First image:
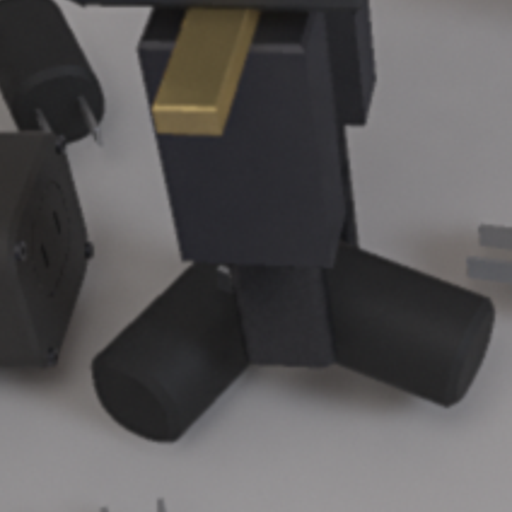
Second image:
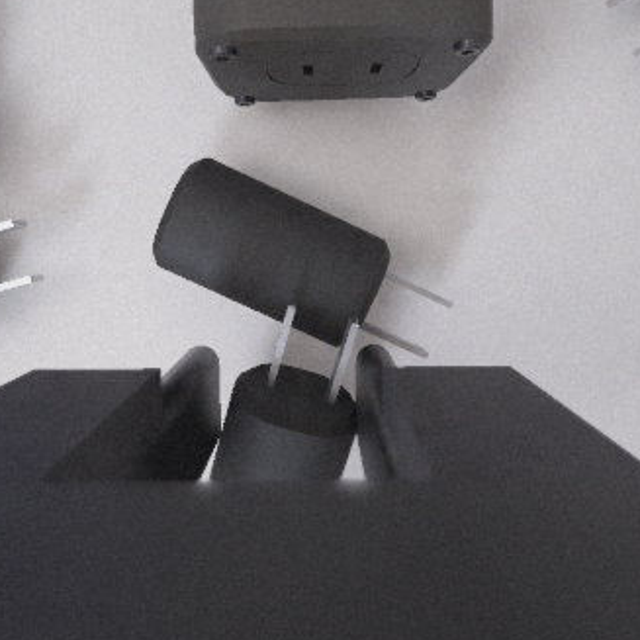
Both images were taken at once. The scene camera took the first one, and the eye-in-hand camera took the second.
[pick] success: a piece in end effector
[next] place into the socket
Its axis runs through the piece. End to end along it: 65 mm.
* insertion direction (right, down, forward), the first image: [-0.99, -0.03, 0.12]
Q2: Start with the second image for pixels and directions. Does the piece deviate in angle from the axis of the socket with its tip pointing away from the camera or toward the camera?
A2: toward
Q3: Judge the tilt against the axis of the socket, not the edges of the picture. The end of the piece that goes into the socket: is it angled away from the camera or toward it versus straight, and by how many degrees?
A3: Toward the camera, 10°
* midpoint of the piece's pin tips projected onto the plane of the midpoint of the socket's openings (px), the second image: (316, 73)
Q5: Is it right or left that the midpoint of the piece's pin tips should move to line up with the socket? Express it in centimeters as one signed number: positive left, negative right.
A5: -0.49
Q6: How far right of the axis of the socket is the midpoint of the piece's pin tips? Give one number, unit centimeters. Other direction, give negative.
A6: -0.49
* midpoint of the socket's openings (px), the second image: (342, 69)
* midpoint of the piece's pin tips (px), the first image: (229, 260)
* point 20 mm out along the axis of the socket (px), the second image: (345, 178)
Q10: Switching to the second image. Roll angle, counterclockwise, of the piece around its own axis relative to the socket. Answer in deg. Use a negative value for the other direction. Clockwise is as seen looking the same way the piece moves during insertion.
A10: 1
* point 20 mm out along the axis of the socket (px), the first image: (130, 239)
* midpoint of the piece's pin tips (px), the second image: (324, 310)
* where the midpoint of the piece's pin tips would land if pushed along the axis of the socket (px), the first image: (48, 257)
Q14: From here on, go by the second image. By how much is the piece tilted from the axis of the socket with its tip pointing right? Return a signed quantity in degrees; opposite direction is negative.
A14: 18
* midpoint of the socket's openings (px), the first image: (51, 239)
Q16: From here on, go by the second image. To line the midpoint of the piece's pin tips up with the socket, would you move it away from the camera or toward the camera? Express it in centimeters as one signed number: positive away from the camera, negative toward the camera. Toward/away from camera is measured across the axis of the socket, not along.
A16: -0.18
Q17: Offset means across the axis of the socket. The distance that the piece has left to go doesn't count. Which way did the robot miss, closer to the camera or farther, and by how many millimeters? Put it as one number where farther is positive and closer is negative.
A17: +1.8 mm
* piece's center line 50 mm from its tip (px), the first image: (417, 333)
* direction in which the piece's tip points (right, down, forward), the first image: [-0.91, -0.37, 0.17]
